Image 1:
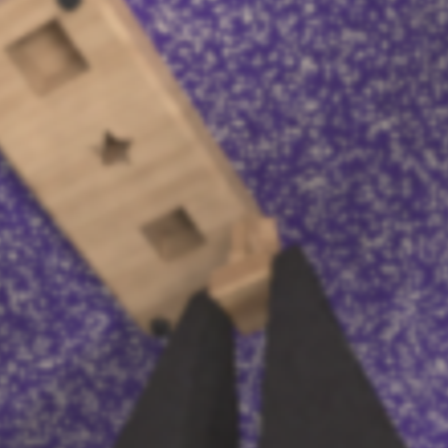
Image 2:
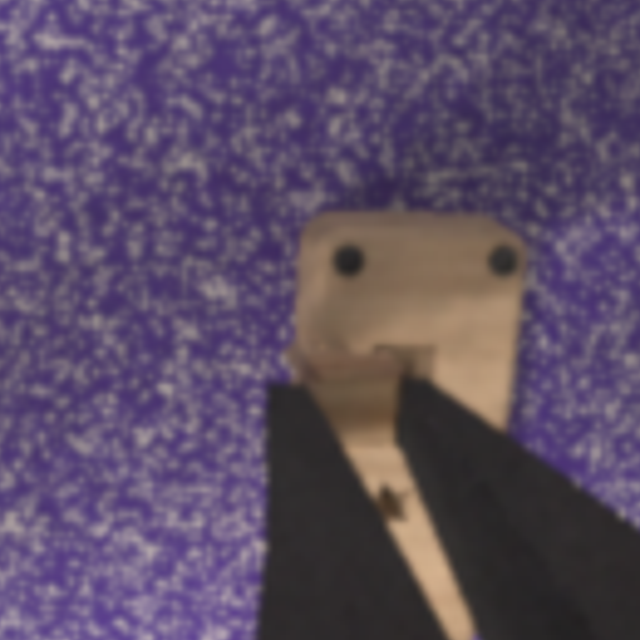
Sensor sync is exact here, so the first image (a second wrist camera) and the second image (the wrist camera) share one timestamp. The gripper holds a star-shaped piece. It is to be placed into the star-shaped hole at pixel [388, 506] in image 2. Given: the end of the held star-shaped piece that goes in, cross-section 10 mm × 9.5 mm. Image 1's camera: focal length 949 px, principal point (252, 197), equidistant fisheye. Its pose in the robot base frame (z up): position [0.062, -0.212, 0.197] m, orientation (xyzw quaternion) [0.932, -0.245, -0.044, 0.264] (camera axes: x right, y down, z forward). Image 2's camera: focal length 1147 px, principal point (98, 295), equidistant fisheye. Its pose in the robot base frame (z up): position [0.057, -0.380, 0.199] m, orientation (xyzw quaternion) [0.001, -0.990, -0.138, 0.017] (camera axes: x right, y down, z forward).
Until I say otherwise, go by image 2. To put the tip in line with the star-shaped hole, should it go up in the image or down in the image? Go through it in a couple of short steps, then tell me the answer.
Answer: Tip at (309, 350), star-shaped hole at (388, 506)
Gap along the axis ≈ 2.8 mm
Pushed straight in, it lands at (306, 345)
Its miss has a component of 164.7 px up in the image
Scale that way ≈ 5.17 px/mm
Offset = 164.7 / 5.17 = 31.9 mm
So: Down

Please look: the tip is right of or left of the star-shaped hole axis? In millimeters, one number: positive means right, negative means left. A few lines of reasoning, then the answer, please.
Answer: Tip at (309, 350), star-shaped hole at (388, 506)
Gap along the axis ≈ 2.8 mm
Pushed straight in, it lands at (306, 345)
Its miss has a component of 95.6 px left
Scale that way ≈ 5.37 px/mm
Offset = 95.6 / 5.37 = 17.8 mm
So: -17.8
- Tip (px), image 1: (255, 227)
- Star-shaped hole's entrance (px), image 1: (112, 151)
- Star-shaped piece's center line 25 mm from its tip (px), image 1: (255, 295)
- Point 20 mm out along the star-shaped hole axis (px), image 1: (104, 197)
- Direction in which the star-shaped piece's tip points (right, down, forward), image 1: [0.00, -0.53, 0.85]
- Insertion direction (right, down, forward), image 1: [-0.05, -0.51, 0.86]
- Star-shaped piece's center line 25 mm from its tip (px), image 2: (352, 403)
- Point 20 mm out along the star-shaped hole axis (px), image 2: (419, 557)
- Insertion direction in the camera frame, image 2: [-0.03, -0.27, 0.96]
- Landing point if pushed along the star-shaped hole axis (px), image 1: (254, 221)
